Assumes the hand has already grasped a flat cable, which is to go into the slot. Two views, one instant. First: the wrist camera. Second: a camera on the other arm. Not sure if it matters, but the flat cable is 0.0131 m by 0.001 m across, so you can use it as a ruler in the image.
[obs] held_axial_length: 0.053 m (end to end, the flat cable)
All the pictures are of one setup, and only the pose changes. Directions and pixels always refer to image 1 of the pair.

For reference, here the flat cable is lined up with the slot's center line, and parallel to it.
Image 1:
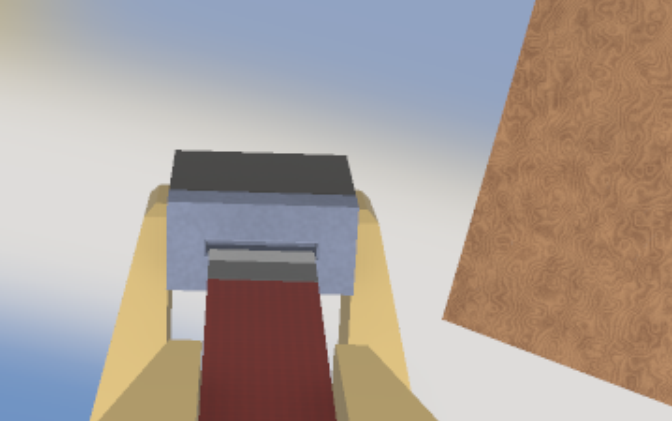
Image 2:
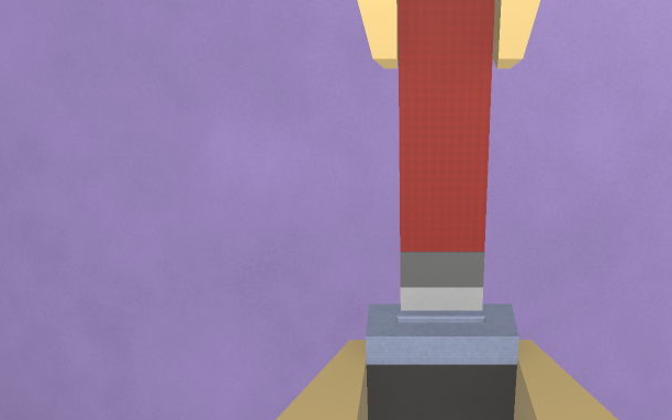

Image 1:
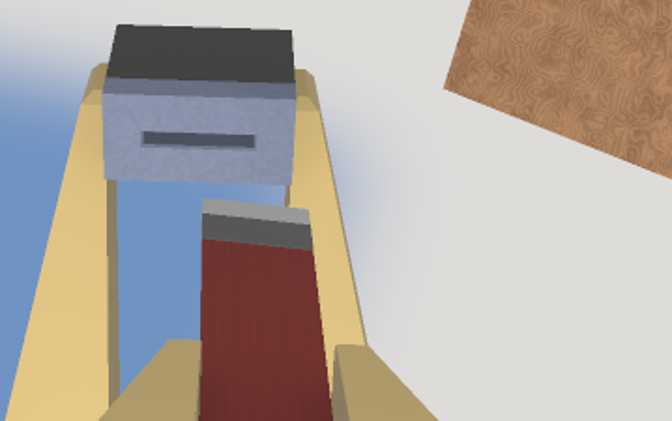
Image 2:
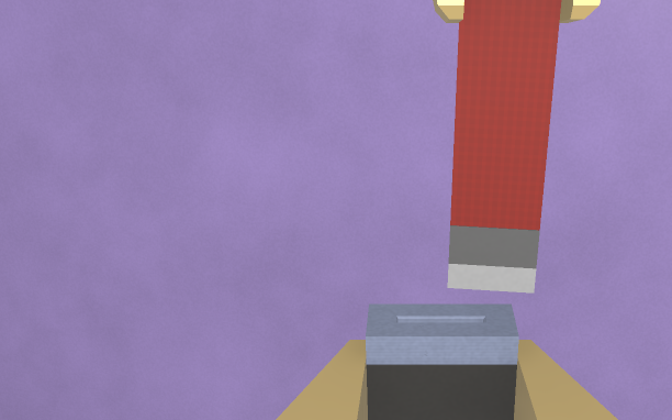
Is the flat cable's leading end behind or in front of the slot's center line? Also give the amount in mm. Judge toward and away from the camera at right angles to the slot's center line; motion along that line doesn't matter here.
Behind, 5.1 mm

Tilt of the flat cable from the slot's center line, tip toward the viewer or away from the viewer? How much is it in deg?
Away, 0.2°

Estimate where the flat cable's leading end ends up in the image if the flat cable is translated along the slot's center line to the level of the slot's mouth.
(255, 178)

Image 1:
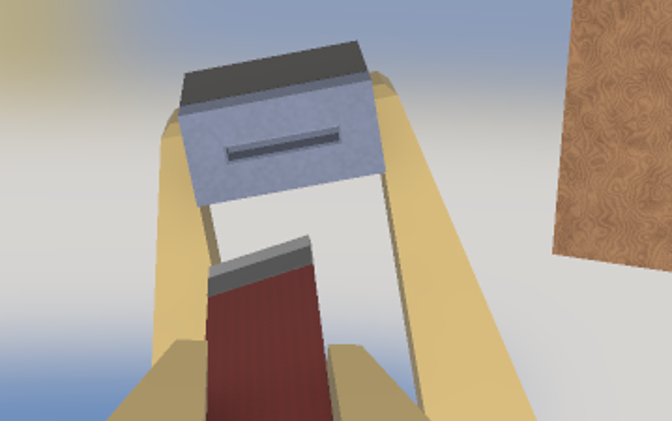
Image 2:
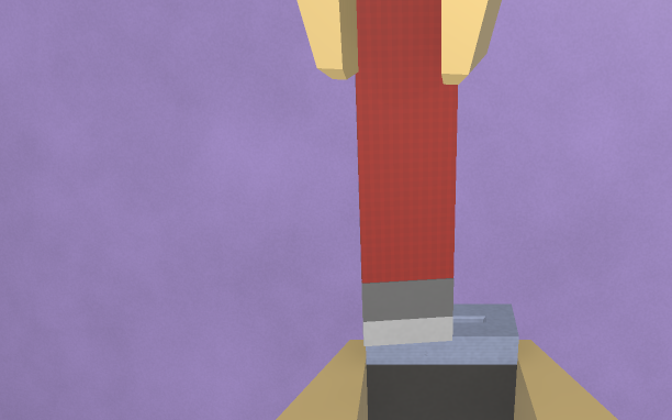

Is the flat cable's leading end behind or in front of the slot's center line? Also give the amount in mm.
Behind, 13.1 mm

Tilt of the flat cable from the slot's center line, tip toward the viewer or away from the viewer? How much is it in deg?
0.0°

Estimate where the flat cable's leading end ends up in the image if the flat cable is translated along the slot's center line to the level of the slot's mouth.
(259, 247)

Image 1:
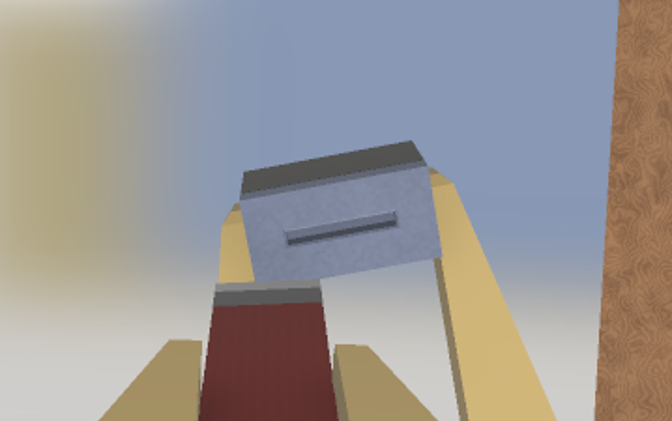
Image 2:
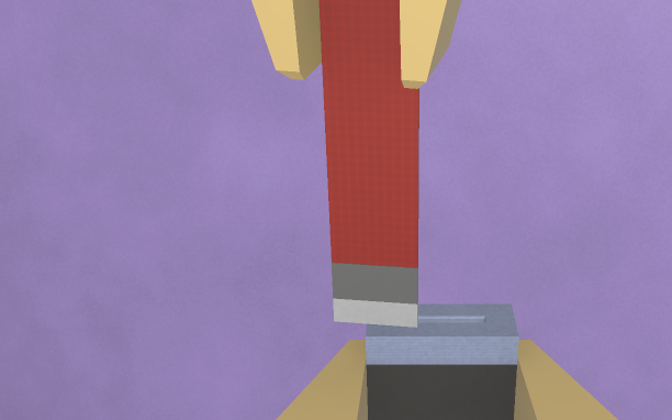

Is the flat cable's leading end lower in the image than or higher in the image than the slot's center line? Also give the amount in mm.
Lower, 6.8 mm

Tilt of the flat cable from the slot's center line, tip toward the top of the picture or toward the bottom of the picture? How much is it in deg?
Up, 1.7°

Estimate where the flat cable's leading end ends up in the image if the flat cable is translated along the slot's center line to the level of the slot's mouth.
(268, 281)
